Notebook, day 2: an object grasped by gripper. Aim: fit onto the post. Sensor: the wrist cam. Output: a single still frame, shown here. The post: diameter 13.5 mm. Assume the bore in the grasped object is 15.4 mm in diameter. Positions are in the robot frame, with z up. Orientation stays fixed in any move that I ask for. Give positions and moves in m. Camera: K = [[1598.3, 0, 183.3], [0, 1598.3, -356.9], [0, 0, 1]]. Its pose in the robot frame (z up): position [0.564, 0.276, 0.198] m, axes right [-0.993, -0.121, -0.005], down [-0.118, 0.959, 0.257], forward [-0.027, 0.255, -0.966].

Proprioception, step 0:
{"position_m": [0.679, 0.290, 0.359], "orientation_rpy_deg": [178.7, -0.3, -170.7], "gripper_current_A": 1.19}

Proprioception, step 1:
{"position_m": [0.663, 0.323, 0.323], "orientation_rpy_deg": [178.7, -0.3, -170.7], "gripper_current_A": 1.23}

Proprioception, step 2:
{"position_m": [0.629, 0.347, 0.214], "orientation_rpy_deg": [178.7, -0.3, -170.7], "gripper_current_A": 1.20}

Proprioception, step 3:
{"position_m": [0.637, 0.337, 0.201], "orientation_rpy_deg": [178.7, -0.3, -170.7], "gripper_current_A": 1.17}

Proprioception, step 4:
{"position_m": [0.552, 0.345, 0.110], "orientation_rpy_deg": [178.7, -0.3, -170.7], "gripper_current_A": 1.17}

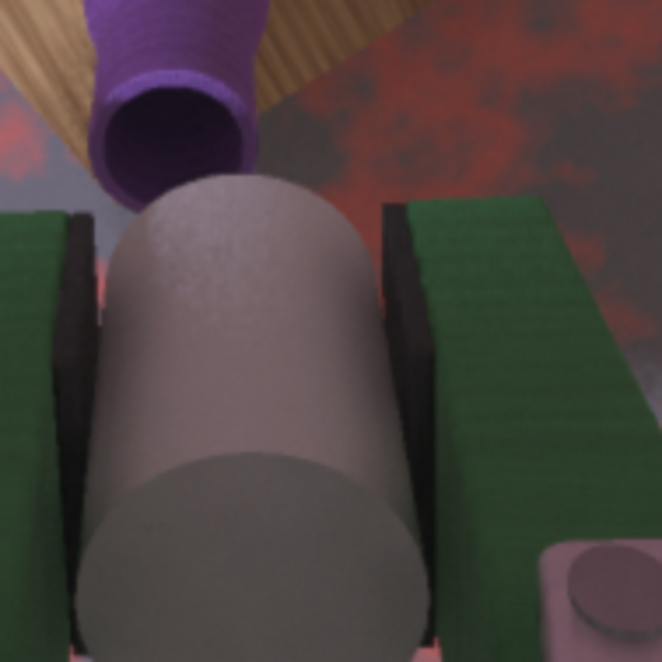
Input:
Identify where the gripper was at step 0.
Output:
[0.679, 0.290, 0.359]
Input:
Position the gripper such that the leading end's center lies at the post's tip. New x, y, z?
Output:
[0.557, 0.346, 0.092]
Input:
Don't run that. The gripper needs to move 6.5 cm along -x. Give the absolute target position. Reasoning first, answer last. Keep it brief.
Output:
Now at [0.552, 0.345, 0.110]
Move by [-0.065, 0.000, 0.000]
x: 0.552 - 0.065 = 0.487
y: 0.345 + 0.000 = 0.345
z: 0.110 + 0.000 = 0.110
Final answer: [0.487, 0.345, 0.110]
